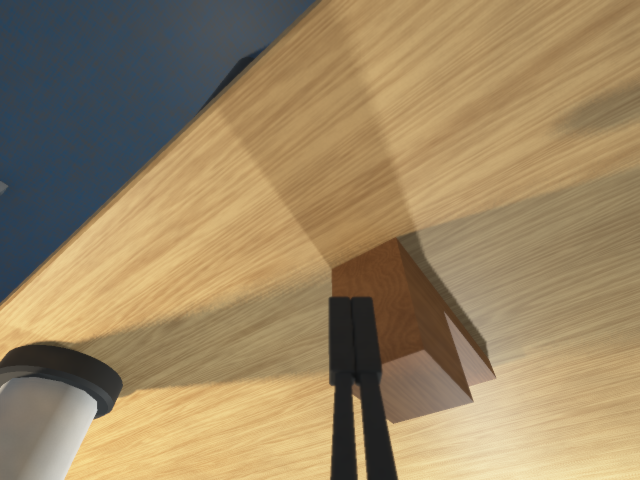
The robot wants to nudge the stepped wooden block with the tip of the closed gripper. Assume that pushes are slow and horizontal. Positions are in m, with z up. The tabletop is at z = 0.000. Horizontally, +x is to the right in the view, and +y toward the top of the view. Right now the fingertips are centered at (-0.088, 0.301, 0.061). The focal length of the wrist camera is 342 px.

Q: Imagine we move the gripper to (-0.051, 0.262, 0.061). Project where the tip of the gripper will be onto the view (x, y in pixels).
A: (425, 360)

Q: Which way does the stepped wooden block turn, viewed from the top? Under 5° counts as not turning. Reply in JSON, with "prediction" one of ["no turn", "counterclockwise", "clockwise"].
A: {"prediction": "clockwise"}

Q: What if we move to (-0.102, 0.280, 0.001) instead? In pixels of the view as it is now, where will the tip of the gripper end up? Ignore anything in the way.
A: (316, 242)

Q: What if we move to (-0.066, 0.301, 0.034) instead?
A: (396, 257)
